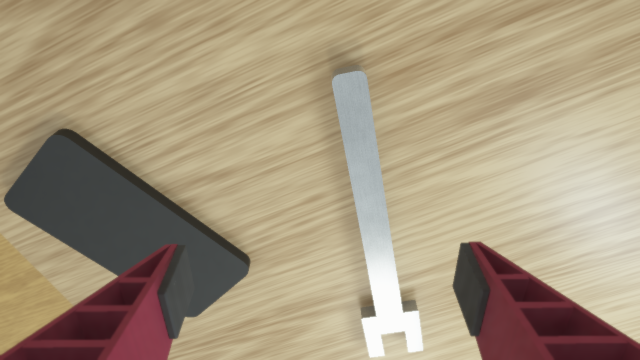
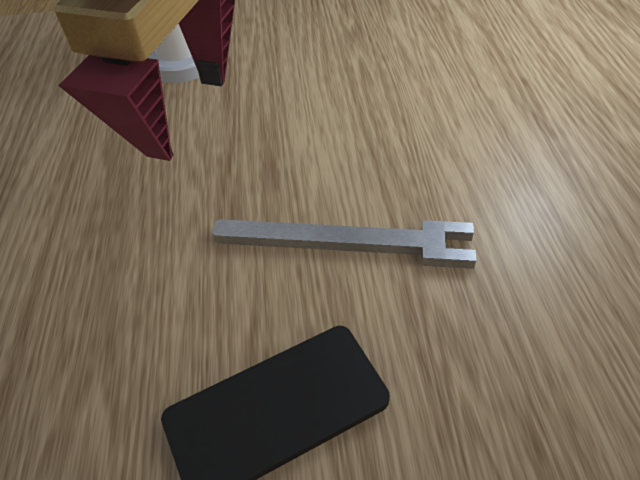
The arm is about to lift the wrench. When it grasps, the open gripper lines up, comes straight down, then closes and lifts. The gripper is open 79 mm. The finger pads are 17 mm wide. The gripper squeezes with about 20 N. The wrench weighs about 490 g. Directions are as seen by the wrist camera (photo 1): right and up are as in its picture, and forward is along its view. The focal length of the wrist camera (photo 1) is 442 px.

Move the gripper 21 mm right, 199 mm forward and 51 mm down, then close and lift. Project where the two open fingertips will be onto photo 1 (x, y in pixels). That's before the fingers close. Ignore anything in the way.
(296, 282) and (402, 281)

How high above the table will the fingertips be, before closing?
6 mm

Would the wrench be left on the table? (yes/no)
no
